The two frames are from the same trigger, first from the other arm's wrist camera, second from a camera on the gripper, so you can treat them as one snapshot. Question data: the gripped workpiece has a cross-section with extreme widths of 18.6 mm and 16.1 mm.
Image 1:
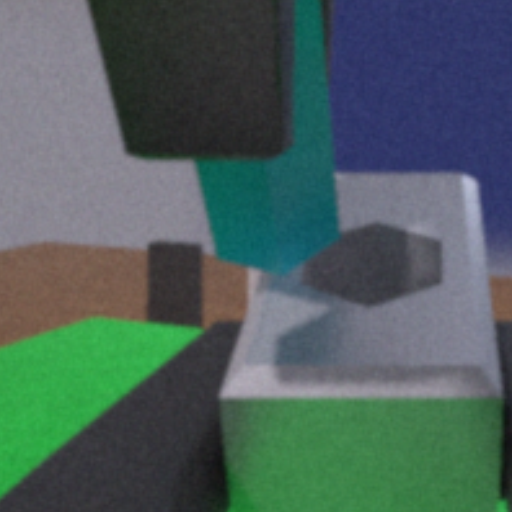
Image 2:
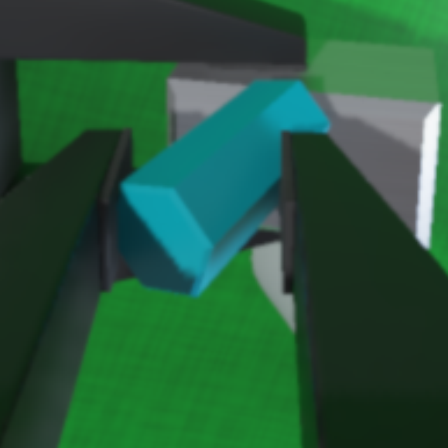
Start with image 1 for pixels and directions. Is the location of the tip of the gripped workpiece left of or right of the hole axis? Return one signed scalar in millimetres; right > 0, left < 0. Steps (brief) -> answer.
Leading end at (277, 226), hole at (373, 261)
Gap along the axis ≈ 4.8 mm
Pushed straight in, it lands at (279, 256)
Its miss has a component of 94.2 px left
Scale that way ≈ 7.39 px/mm
Offset = 94.2 / 7.39 = 12.7 mm
So: -12.7
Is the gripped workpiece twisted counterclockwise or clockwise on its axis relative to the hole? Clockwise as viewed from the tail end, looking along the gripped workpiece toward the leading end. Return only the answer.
Counterclockwise
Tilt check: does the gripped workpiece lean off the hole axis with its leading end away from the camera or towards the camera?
Away
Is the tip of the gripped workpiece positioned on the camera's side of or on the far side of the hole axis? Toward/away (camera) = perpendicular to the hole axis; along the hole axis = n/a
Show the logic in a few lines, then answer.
Image 1: leading end at (277, 226), hole at (373, 261)
Image 2: leading end at (286, 120), hole at (282, 168)
Let g be the gap along the axis, d the offset away from image 1's camera, and s the offset to the right in image 1
s ≈ -12.7 mm
In image 1 it looks 5.2 mm out along the axis: 0.85 g + 0.53 d + 0.03 s = 5.2
In image 2 it looks -1.7 mm across the axis (right is positive): 0.94 d + 0.35 s = -1.7
Solving: g = 4.7 mm, d = 2.9 mm
So: Far side
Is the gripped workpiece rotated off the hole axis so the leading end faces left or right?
Right
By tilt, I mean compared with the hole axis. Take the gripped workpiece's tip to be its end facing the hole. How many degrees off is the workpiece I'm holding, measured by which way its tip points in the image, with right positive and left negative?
2°
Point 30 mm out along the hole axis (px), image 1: (368, 51)
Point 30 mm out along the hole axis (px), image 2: (254, 269)
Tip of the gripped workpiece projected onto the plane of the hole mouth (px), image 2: (290, 108)
